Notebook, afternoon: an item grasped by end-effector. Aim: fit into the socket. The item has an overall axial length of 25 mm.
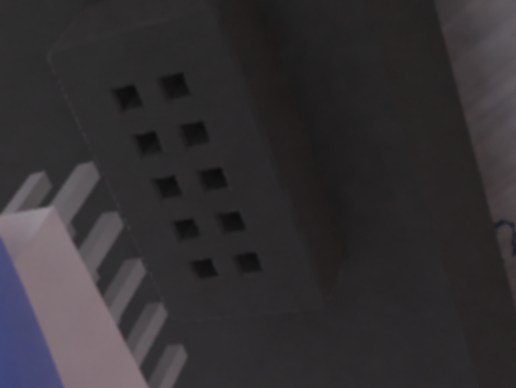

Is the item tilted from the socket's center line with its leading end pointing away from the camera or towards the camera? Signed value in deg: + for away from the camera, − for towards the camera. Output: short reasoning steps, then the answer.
If it were straight, the item would be seen about 45° from end-on
It's seen about 46° from end-on
Its tail end leans 46 - 45 = 1° away from the camera, so its leading end points towards the camera
=> -1
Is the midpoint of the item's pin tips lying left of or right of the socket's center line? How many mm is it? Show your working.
Leading end at (112, 269), socket at (190, 185)
Gap along the axis ≈ 14.3 mm
Pushed straight in, it lands at (167, 180)
Its miss has a component of 22.1 px left
Scale that way ≈ 10.17 px/mm
Offset = 22.1 / 10.17 = 2.2 mm
=> 2.2 mm left
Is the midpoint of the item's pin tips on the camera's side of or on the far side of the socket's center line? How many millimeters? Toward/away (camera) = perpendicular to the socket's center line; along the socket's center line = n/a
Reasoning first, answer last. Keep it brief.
Leading end at (112, 269), socket at (190, 185)
Gap along the axis ≈ 14.3 mm
Pushed straight in, it lands at (167, 180)
Its miss has a component of 8.0 px away from the camera
Scale that way ≈ 8.03 px/mm
Offset = 8.0 / 8.03 = 1.0 mm
=> 1.0 mm to the far side
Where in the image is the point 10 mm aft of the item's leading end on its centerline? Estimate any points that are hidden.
(68, 340)
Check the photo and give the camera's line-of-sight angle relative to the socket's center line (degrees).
40
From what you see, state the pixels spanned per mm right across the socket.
10.2
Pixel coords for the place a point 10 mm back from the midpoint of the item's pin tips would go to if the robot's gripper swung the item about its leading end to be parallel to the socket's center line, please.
(67, 340)
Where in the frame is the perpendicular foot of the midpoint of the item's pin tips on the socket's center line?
(136, 274)
